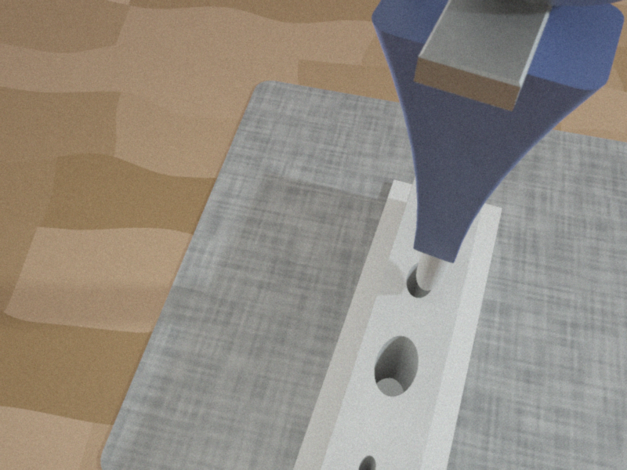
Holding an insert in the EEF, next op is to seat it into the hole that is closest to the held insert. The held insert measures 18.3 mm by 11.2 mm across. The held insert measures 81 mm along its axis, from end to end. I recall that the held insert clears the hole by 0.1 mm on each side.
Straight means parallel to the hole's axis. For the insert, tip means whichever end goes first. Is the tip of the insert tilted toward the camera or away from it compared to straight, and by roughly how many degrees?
Away from the camera, 19°
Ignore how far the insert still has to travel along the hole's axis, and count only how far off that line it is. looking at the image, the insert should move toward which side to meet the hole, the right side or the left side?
the left side
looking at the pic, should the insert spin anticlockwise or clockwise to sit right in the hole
anticlockwise
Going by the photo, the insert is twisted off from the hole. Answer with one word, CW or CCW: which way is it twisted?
CW
